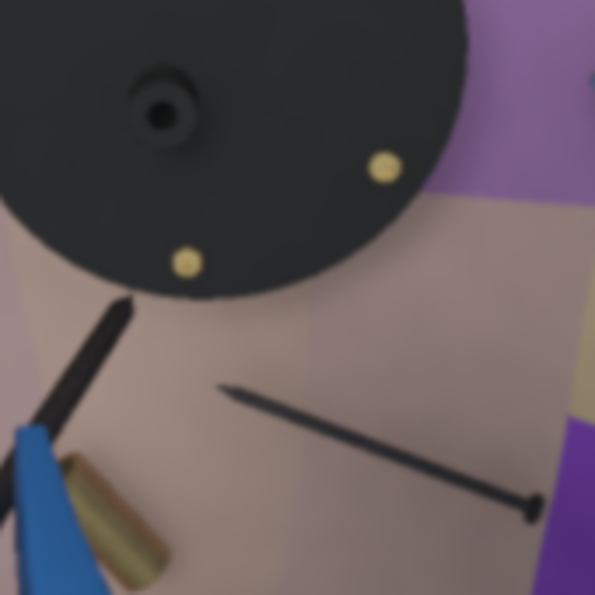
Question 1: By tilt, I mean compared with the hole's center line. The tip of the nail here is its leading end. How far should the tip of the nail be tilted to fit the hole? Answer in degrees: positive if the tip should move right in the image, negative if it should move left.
-12.1°
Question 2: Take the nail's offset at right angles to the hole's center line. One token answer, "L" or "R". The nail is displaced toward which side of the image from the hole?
L
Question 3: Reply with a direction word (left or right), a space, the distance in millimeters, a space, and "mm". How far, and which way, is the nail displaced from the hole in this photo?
left 3 mm
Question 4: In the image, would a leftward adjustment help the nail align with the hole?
No
